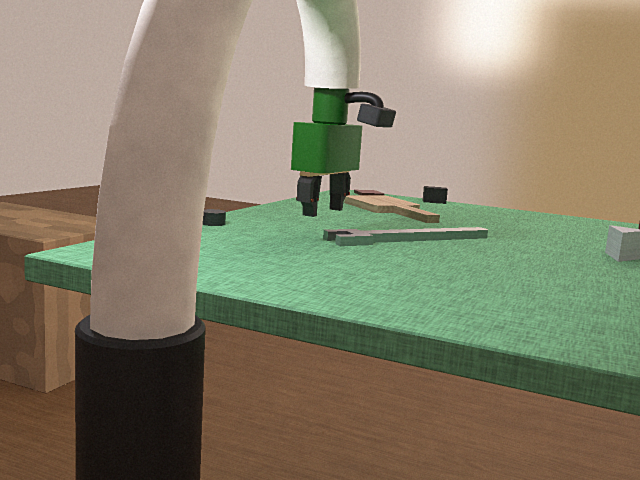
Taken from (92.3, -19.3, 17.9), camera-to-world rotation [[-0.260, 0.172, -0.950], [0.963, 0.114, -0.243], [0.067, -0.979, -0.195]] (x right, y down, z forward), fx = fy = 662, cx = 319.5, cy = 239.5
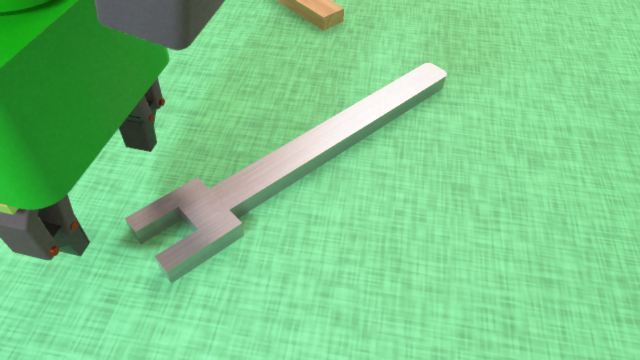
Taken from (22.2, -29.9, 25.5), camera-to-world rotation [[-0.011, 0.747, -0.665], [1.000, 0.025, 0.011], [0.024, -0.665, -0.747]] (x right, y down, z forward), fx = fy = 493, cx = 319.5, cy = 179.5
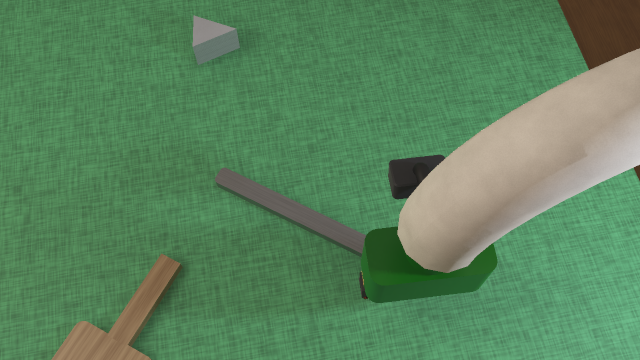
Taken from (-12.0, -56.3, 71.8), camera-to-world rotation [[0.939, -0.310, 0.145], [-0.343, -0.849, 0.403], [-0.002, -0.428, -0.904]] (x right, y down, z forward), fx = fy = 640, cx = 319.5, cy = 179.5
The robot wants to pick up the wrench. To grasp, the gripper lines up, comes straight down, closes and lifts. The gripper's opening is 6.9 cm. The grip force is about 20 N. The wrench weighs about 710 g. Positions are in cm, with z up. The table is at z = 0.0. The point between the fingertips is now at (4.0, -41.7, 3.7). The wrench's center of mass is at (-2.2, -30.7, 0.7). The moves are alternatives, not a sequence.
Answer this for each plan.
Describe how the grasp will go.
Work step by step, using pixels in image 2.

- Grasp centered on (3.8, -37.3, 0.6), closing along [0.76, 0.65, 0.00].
Open fingertips: (167, 188) and (224, 258)
Their height above the table: 0.6 cm
Way in: clear.
The fingers overlap it by 0.7 cm from their tips.
Width at the pads: 4.9 cm
Once gripped, the pads press on it head-on.
Weight: about 710 g
Center of mass: (304, 154), 9.1 cm horizontally from the middle of where it's gripped
That's more twist than the pads can resist.
Answer: It swings in the fingers, since they grip too far from its center of mass.

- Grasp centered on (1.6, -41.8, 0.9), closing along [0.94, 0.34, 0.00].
Open fingertips: (127, 154) and (137, 232)
Their height above the table: 0.9 cm
Way in: a finger hits the wrench at (132, 228).
Answer: A finger hits the wrench on the way in.

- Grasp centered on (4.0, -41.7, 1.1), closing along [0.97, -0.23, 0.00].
Open fingertips: (91, 265) and (148, 177)
Their height above the table: 1.1 cm
Way in: clear.
The fingers overlap it by 0.3 cm from their tips.
They only catch its edge, so the first finger pushes it aside.
Answer: A finger catches its edge, and pushes it aside.

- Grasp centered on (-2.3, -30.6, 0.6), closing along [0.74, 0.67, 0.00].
Open fingertips: (275, 129) and (339, 181)
Their height above the table: 0.6 cm
Way in: clear.
The fingers overlap it by 0.7 cm from their tips.
Width at the pads: 2.2 cm
Once gripped, the pads press on it head-on.
Weight: about 710 g
Center of mass: (304, 154), 0.2 cm horizontally from the middle of where it's gripped
The pads can hold that.
Answer: It's held firmly, and lifts cleanly.

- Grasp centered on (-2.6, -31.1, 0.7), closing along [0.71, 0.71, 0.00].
Open fingertips: (267, 125) and (333, 176)
Their height above the table: 0.7 cm
Way in: clear.
The fingers overlap it by 0.6 cm from their tips.
Width at the pads: 2.2 cm
Once gripped, the pads press on it head-on.
Weight: about 710 g
Center of mass: (304, 154), 0.0 cm horizontally from the middle of where it's gripped
The pads can hold that.
Answer: It's held firmly, and lifts cleanly.
